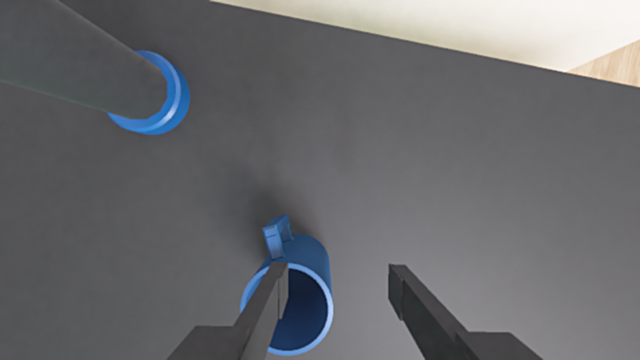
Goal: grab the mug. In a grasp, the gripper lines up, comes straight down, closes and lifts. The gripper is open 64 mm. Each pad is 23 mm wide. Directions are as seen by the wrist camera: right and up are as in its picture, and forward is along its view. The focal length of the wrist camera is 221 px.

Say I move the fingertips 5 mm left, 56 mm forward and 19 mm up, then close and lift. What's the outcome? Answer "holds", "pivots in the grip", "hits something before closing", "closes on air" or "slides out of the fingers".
hits something before closing

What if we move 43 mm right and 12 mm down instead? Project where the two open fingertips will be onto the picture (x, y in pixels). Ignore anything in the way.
(355, 297) and (455, 299)

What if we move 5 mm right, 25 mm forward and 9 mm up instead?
(299, 251) and (384, 253)
